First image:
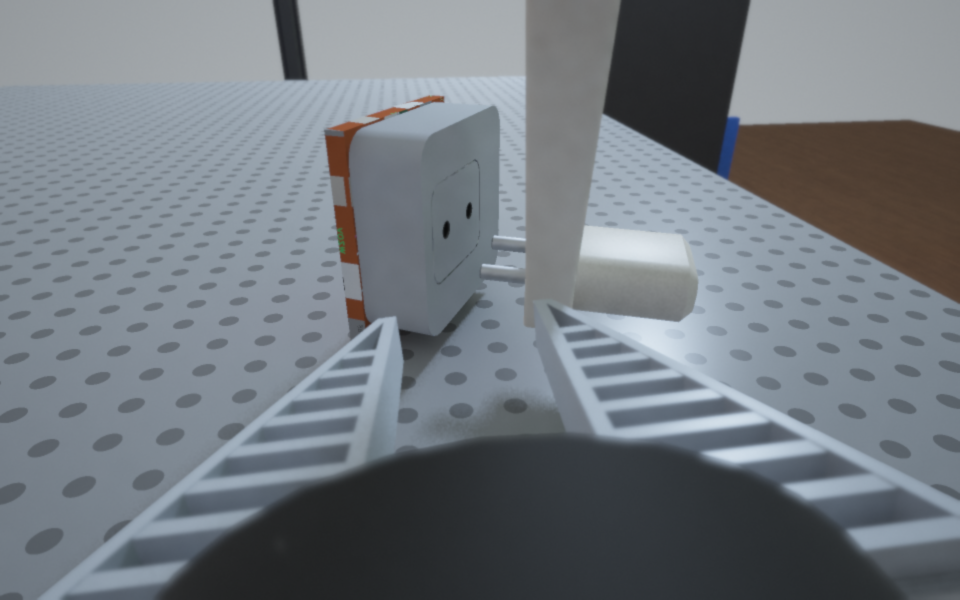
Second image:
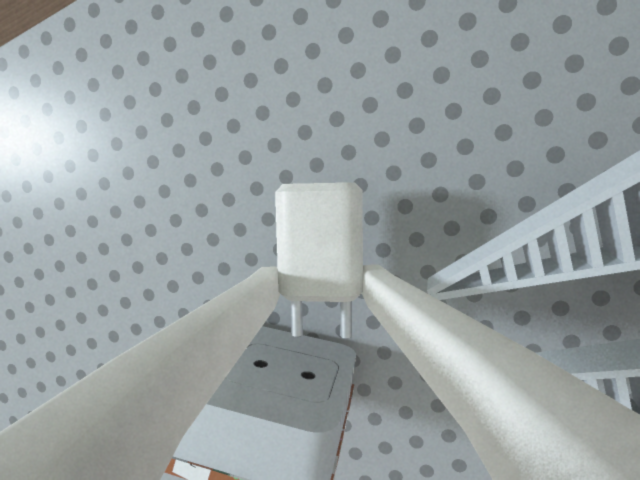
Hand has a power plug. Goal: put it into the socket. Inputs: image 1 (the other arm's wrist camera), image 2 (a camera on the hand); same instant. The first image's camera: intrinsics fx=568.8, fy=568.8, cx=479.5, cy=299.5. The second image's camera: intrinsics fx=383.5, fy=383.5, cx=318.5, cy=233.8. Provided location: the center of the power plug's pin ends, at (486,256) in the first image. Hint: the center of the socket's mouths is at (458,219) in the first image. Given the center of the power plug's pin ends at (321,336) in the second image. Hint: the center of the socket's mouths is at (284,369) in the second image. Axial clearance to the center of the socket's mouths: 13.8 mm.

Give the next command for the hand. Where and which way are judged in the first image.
Swing the power plug's tail end 9.5° nearer to the camera, pivoting on its leading end. Twist it 3.9° clockwise, as seen from its tail end. Shift the power plug 10 mm toward the top of the picture and 8 mm further from the camera. Then slide it straight in.

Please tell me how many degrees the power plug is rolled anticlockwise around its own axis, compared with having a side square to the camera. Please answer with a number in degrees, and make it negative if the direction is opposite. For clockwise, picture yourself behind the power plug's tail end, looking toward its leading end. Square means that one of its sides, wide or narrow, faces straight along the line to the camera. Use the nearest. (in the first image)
28.0

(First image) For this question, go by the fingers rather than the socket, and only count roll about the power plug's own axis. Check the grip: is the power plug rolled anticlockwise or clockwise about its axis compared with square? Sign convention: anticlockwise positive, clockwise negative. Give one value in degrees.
-8.0
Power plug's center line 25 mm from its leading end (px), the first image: (570,265)
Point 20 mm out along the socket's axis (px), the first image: (518,227)
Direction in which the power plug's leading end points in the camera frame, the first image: [-0.98, -0.12, 0.15]
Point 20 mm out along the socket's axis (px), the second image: (290,320)
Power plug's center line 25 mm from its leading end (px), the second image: (320,272)
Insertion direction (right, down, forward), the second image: [-0.13, 0.98, 0.17]
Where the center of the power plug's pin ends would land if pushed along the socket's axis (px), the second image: (316,369)
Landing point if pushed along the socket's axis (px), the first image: (444,250)
